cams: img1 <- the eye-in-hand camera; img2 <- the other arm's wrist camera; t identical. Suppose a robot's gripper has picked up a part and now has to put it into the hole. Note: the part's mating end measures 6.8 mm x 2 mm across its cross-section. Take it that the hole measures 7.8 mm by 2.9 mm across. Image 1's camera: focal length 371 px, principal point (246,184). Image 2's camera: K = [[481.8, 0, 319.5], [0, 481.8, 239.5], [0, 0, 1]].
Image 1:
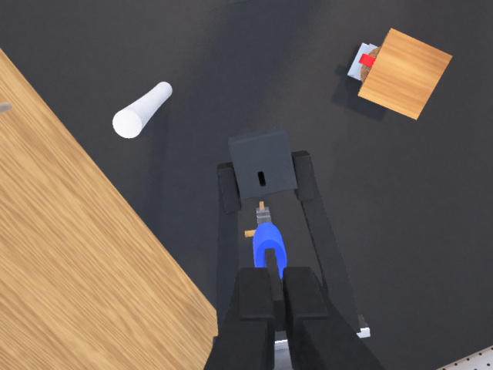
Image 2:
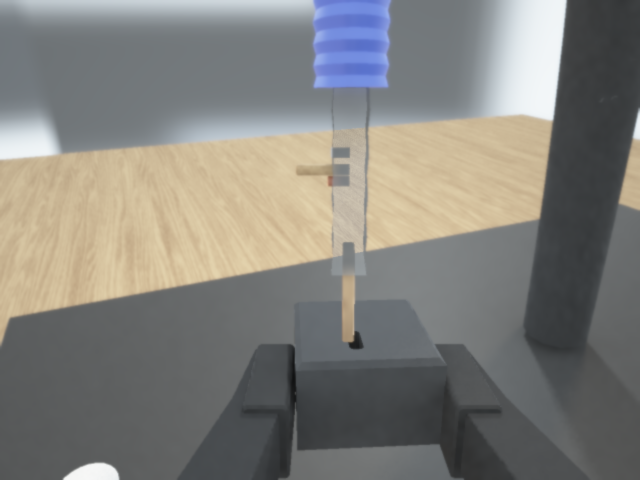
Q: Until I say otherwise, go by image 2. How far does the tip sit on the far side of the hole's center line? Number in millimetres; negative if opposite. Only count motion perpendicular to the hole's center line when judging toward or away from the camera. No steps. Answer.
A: -12.2

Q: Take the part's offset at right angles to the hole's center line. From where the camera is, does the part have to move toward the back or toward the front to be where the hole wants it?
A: back
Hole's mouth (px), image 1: (261,179)
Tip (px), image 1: (261,208)
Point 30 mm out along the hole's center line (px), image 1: (266,197)
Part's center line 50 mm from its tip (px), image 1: (269,255)
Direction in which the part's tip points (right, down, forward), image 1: [-0.01, -0.27, 0.96]
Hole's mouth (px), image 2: (354,339)
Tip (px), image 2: (347,332)
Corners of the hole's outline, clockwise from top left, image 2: (345,331), (359,330), (364,349), (349,349)
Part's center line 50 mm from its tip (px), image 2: (351,24)
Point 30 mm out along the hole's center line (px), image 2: (357,195)
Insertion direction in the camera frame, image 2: [0.00, 0.96, 0.29]
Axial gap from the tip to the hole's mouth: 7.9 mm
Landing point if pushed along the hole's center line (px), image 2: (346,372)
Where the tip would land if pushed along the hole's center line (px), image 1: (260,202)

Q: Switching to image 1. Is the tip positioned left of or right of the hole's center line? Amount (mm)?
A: Left, 2.9 mm
